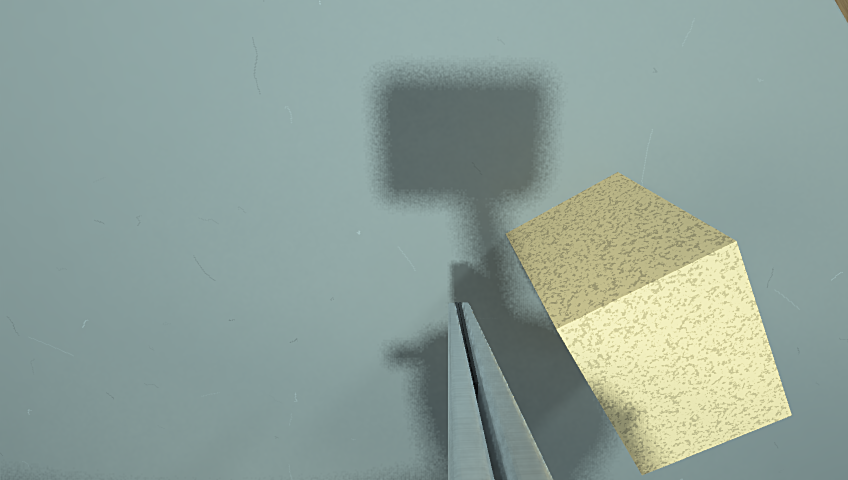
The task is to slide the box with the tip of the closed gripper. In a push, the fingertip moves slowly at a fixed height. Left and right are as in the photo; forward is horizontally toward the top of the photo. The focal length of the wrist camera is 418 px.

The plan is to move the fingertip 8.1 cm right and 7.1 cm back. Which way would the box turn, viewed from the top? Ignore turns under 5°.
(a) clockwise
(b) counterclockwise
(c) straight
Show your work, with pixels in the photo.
The push goes from [457, 312] to [635, 443].
In the photo, it goes mostly right.
The center of mass is at [628, 312]. Projected to the push's height, it's at [667, 357].
The push's line passes below the center of mass.
Pushing right, below the center of mass, turns it counterclockwise.
Answer: b
